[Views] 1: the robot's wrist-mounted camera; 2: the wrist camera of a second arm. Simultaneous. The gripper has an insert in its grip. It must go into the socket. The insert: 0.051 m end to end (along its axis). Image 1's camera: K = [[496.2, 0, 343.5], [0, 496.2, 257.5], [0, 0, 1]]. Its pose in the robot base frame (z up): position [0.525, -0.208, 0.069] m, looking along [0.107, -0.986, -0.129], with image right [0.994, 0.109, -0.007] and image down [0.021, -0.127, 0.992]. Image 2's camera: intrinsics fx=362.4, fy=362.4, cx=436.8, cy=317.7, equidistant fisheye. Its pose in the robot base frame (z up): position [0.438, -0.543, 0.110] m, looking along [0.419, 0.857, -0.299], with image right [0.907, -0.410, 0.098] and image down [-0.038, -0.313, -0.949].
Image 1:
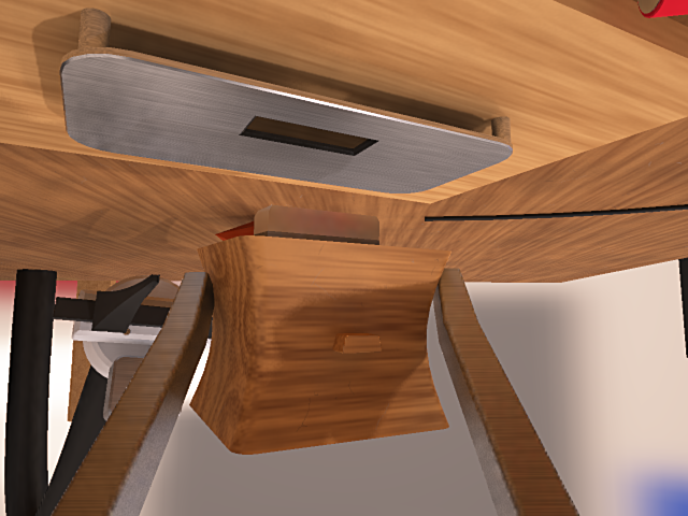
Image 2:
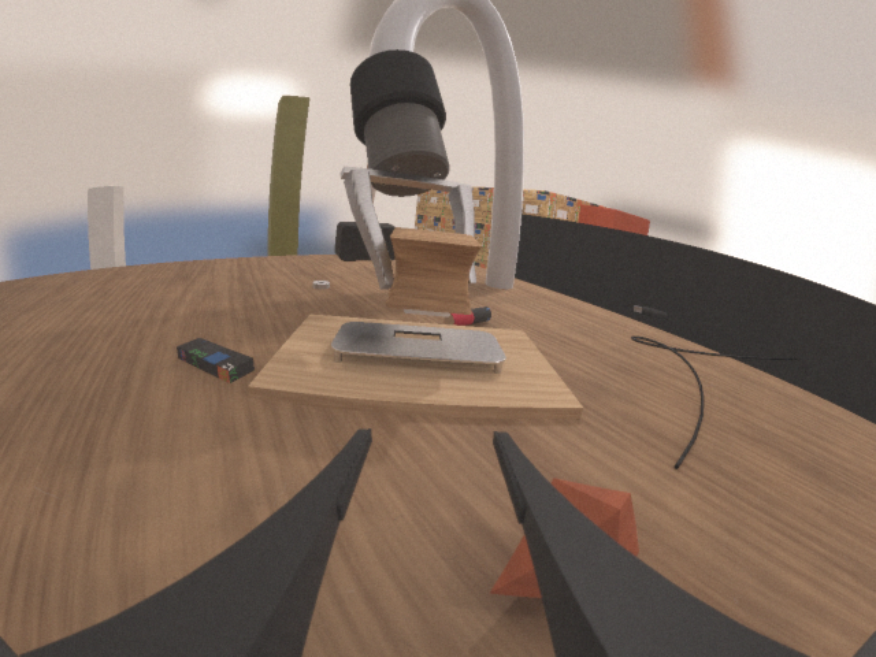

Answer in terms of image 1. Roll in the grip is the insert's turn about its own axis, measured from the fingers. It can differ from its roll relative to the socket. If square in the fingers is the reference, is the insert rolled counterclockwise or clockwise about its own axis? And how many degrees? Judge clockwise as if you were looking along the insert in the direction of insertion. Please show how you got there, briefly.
Across its tip, its midline runs from (264, 207) to (366, 218)
Square in the fingers, that would run from (262, 212) to (374, 214)
So it's rolled about 29° clockwise
Final answer: 29 deg clockwise
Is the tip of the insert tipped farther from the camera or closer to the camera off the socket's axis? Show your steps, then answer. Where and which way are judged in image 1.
Tip at (318, 213)
50 mm back along its center line: (312, 410)
If it were straight, that would be at (315, 413)
The difference has a component of 2.3 px farther from the camera
At about 0.72 px/mm, that's 2.3 / 0.72 = 3.2 mm
Its tail end leans asin(3.2 / 50) = 4° that way, so its tip points closer to the camera
Final answer: Closer
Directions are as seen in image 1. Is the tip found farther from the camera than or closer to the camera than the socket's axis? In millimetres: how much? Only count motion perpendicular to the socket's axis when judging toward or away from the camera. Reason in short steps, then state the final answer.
Image 1: tip at (318, 213), socket at (310, 138)
Image 2: tip at (426, 312), socket at (417, 335)
Let g be the gap along the axis, d the offset away from image 1's camera, and s the offset to the right in image 1
s ≈ 2.4 mm
In image 1 it looks 18.9 mm out along the axis: 0.93 g + 0.36 d = 18.9
In image 2 it looks 15.7 mm out along the axis: 0.94 g - 0.31 d + 0.15 s = 15.7
Solving: g = 18.2 mm, d = 5.6 mm
Final answer: 5.6 mm farther
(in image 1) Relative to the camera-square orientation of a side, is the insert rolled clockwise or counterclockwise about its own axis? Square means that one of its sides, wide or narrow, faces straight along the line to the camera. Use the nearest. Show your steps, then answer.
Across its tip, its midline runs from (264, 207) to (366, 218)
Square to the camera, that would run from (261, 211) to (373, 215)
So it's rolled about 25° clockwise
Final answer: Clockwise
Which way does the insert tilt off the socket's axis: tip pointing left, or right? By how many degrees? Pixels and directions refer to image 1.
1 deg right
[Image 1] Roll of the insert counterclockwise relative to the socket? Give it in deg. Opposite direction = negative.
-1
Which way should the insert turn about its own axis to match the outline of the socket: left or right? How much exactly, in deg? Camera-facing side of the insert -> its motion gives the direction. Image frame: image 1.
1 deg left
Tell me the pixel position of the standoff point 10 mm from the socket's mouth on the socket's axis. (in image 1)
(309, 176)
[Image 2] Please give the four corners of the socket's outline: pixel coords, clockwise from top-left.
(395, 330), (439, 334), (440, 339), (394, 336)
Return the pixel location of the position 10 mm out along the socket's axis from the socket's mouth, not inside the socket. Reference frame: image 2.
(418, 321)
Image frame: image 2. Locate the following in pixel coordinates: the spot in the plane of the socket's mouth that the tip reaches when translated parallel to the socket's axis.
(424, 337)
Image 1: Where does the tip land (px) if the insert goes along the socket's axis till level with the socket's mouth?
(319, 145)
